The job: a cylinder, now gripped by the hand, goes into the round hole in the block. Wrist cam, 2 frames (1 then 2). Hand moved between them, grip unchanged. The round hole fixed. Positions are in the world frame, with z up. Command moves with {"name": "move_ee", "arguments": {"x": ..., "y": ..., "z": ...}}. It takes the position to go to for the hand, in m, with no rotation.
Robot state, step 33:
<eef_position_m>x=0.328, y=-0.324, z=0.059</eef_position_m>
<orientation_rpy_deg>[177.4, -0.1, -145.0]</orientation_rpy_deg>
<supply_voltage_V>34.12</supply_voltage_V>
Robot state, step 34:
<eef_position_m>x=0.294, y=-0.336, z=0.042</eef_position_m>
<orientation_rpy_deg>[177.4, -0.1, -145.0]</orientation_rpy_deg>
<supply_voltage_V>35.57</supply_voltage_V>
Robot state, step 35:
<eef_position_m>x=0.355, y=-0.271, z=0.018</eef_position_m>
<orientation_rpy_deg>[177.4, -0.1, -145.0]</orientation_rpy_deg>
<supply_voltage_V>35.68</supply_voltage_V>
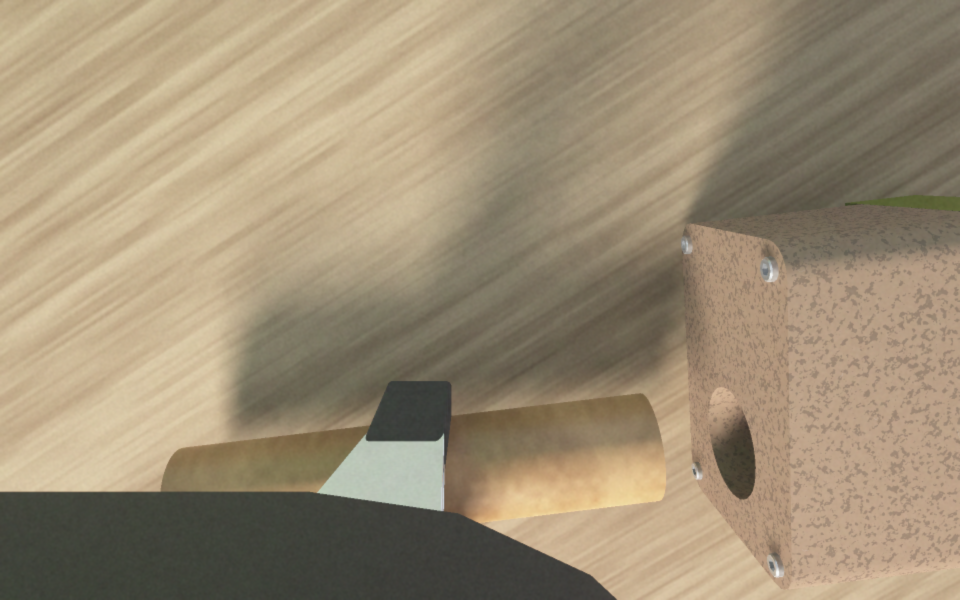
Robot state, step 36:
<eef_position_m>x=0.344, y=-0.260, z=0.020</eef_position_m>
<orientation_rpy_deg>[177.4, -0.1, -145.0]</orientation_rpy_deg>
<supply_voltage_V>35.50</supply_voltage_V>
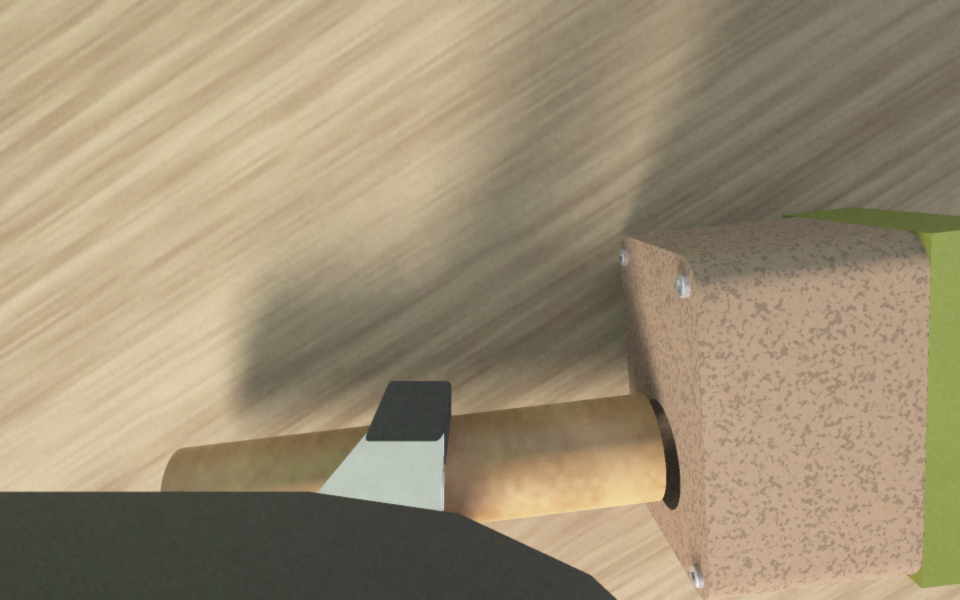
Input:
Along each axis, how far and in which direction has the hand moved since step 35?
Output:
x=-0.011, y=0.011, z=0.002
